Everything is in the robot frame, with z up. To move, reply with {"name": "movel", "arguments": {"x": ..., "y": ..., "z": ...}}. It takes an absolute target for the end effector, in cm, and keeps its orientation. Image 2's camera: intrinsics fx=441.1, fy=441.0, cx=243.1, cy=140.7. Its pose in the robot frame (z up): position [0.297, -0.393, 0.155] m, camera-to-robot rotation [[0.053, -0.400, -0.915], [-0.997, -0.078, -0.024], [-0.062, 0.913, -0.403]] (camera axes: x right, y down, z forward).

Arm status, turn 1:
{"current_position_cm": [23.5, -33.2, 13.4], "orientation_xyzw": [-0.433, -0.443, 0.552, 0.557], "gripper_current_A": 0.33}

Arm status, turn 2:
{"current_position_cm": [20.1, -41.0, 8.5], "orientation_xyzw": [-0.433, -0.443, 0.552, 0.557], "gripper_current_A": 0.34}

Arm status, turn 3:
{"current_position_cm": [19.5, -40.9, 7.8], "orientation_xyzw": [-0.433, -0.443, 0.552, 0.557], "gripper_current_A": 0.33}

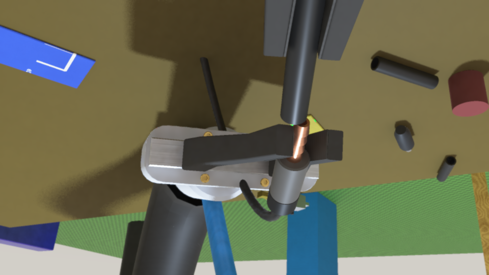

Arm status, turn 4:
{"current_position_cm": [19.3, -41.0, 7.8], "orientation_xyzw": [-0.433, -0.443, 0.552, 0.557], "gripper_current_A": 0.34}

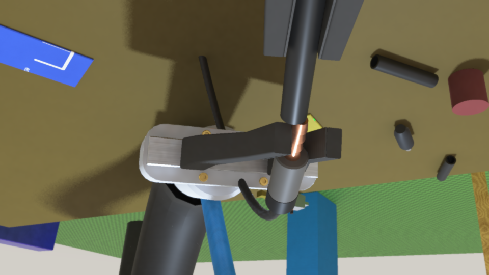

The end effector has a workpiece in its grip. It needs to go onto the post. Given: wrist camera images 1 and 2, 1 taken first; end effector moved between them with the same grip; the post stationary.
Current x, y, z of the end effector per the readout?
[19.3, -41.0, 7.8]
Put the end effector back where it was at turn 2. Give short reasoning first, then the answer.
Now at [19.3, -41.0, 7.8]
Move by [0.8, 0.0, 0.7]
x: 19.3 + 0.8 = 20.1
y: -41.0 + 0.0 = -41.0
z: 7.8 + 0.7 = 8.5
=> {"name": "movel", "arguments": {"x": 20.1, "y": -41.0, "z": 8.5}}
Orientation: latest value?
[-0.433, -0.443, 0.552, 0.557]
